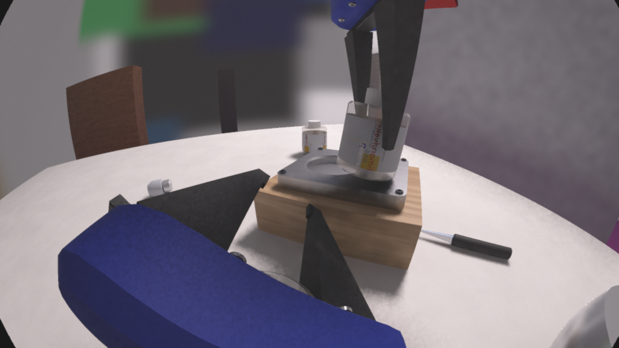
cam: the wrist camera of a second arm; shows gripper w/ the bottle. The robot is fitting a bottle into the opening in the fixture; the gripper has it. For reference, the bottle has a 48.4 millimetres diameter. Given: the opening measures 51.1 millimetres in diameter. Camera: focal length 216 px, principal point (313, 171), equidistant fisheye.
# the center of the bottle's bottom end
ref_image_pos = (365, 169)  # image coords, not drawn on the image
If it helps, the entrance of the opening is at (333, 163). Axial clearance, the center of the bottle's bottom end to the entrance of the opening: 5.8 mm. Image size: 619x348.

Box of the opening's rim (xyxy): [306, 155, 360, 173]
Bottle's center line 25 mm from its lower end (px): (372, 139)
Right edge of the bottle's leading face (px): (391, 175)
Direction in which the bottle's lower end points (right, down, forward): [-0.16, 0.92, 0.34]
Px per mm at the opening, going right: 1.1
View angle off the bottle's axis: 73°
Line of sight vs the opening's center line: 71°
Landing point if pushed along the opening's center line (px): (364, 176)
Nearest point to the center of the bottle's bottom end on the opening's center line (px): (333, 157)

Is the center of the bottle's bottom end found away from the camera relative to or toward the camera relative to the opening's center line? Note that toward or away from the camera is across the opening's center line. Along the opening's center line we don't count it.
Toward

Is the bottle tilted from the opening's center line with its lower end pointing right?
No

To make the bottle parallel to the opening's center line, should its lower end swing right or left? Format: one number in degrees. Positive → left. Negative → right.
-9

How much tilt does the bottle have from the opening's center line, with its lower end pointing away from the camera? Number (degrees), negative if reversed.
-2

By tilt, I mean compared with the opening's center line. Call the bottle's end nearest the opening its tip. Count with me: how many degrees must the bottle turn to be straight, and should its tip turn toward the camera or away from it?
2 degrees, away from the camera.
